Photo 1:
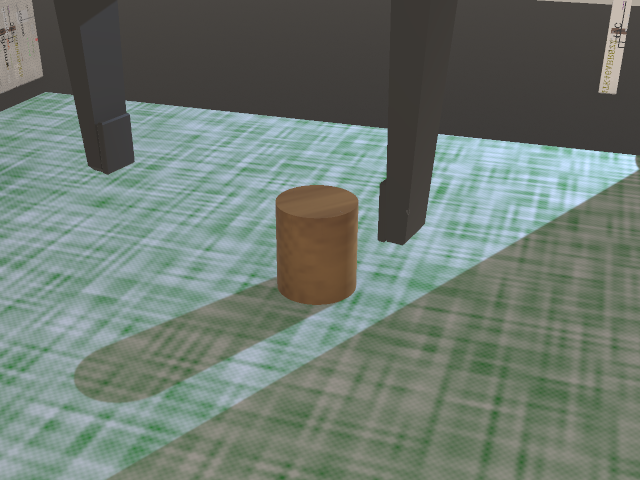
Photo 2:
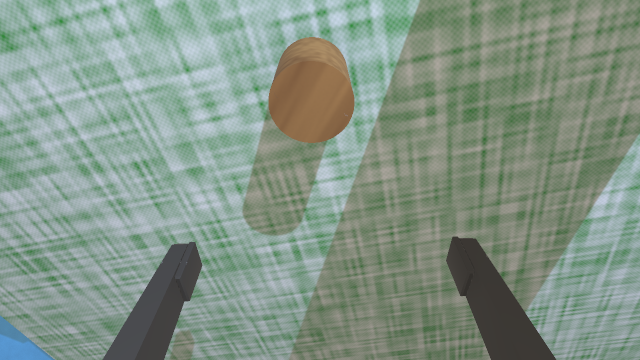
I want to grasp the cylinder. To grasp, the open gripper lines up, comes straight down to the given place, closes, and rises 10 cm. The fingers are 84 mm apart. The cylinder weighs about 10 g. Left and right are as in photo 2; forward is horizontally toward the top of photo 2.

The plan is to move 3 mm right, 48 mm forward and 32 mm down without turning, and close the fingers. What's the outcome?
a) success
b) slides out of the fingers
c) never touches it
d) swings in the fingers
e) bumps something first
a
